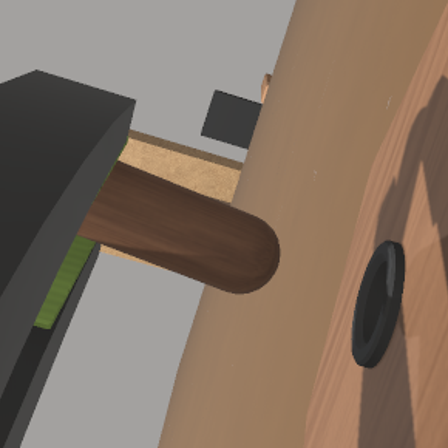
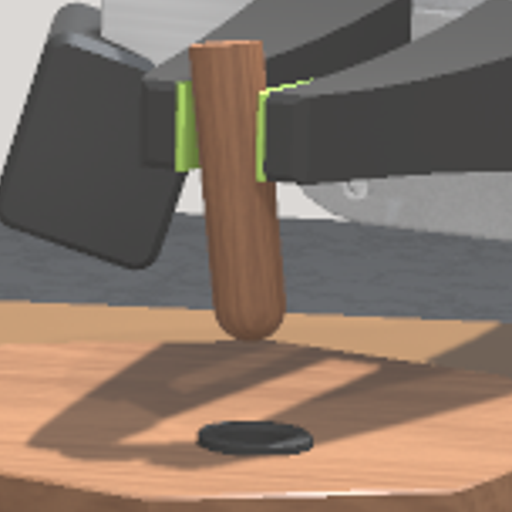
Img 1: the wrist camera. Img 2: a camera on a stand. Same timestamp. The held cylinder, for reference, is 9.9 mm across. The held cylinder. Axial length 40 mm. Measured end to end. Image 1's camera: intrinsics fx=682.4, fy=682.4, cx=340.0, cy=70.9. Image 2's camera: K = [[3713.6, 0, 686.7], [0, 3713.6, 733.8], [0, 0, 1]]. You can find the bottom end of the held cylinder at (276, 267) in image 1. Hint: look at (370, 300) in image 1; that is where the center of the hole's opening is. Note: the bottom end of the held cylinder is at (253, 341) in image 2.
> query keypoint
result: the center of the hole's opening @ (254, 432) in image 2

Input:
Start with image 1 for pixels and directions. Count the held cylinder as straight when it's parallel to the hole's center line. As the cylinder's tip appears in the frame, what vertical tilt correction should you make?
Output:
Tip tilted up

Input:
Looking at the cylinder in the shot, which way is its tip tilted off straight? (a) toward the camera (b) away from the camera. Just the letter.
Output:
b

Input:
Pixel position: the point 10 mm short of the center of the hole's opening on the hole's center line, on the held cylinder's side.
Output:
(296, 279)

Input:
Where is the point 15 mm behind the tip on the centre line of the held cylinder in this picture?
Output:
(166, 223)

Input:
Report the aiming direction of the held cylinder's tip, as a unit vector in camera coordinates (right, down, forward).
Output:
[0.89, 0.41, 0.18]

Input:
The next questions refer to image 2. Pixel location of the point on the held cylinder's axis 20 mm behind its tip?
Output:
(239, 193)

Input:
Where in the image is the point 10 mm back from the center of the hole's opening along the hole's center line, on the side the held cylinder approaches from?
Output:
(256, 360)

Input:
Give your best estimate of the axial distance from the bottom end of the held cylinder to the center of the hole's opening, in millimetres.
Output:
12.8

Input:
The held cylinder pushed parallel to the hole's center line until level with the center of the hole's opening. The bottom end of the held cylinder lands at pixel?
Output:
(250, 433)

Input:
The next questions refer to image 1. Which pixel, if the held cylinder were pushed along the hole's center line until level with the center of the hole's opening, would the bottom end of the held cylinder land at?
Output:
(370, 293)
